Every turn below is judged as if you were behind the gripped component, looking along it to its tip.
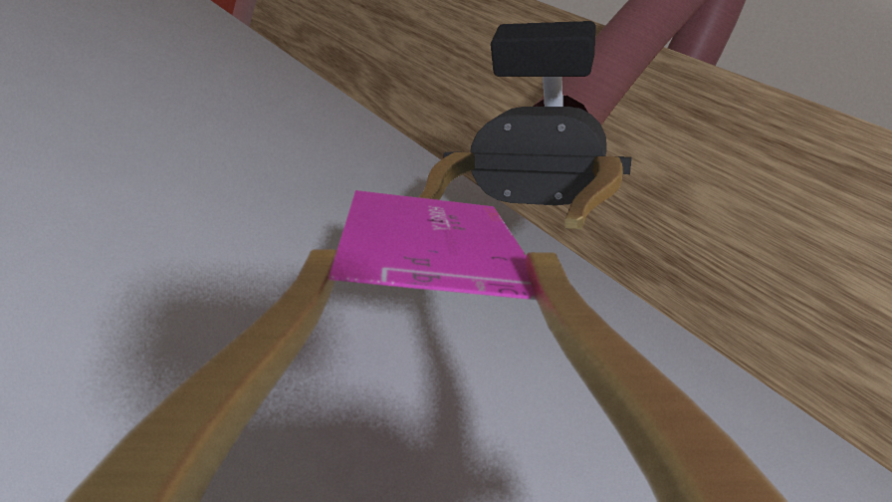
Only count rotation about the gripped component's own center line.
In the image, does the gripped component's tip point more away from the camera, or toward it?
Away
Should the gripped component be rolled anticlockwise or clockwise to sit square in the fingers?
Anticlockwise
